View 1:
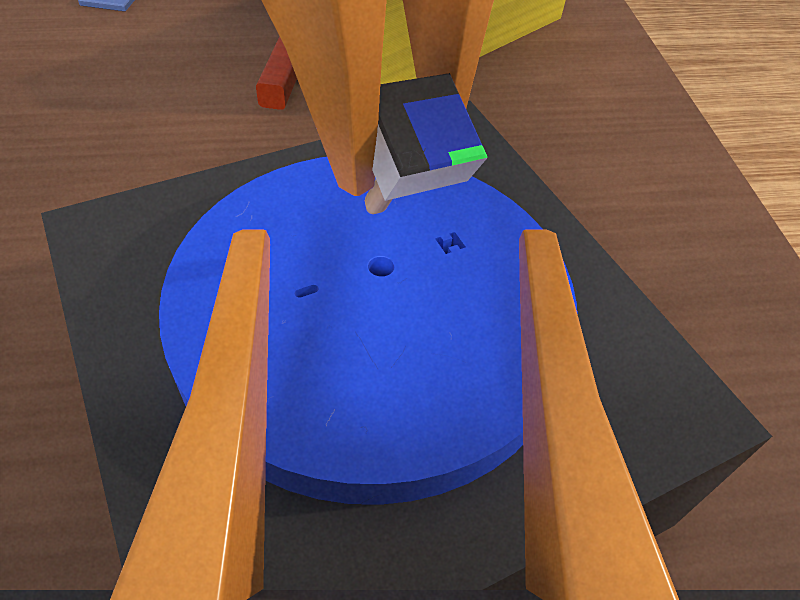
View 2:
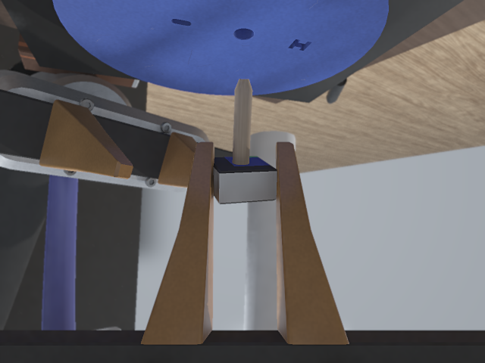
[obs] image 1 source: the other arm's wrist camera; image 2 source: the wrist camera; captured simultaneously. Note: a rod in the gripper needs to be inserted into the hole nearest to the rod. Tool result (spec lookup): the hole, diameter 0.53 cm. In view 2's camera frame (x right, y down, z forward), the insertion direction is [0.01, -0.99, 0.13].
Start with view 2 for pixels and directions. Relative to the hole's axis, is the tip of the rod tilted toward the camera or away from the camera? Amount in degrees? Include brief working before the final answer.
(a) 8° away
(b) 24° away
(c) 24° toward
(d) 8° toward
If it were straight, the rod would be seen about 66° from end-on
It's seen about 90° from end-on
Its tail end leans 90 - 66 = 24° away from the camera, so its tip points toward the camera
Answer: c
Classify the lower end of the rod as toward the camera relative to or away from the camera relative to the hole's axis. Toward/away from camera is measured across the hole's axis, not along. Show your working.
View 2: tip at (244, 78), hole at (243, 34)
View 1: tip at (372, 208), hole at (381, 266)
Let g be the gap along the axis, d the offset away from view 2's camera, and s the offset to the right in view 2
s ≈ 0.2 mm
In view 2 it looks 10.2 mm out along the axis: 0.86 g + 0.5 d = 10.2
In view 1 it looks 10.9 mm out along the axis: 0.66 g - 0.53 d + 0.53 s = 10.9
Solving: g = 13.7 mm, d = -3.2 mm
Answer: toward
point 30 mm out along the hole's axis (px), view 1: (386, 148)
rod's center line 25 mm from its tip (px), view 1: (416, 138)
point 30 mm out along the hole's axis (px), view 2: (242, 146)
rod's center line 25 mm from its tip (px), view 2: (240, 176)
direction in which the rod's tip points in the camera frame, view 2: [0.04, -0.96, -0.29]
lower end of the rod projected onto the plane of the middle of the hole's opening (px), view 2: (244, 27)
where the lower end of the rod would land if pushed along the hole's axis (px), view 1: (370, 256)
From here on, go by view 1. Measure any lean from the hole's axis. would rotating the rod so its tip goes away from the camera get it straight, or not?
no
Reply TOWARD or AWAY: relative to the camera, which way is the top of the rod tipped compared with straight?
TOWARD
